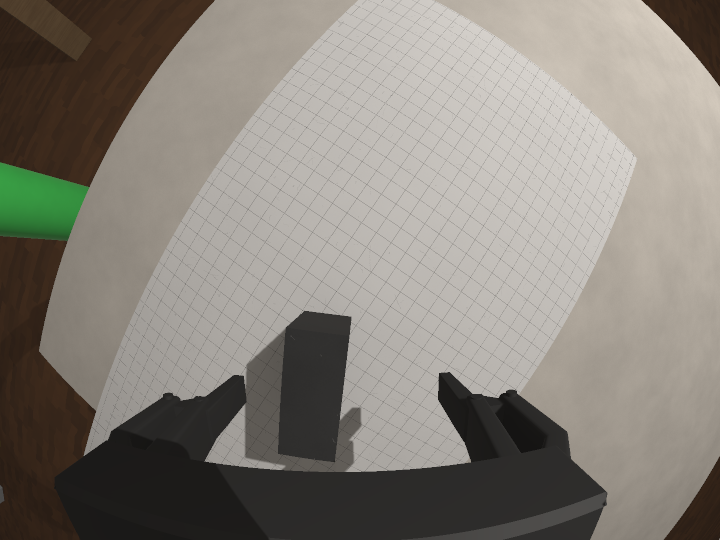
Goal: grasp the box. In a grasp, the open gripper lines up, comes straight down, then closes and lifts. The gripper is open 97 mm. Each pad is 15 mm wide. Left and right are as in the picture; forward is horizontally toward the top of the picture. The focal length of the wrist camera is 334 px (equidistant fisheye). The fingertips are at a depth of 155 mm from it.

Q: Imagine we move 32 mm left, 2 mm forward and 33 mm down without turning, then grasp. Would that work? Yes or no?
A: Yes
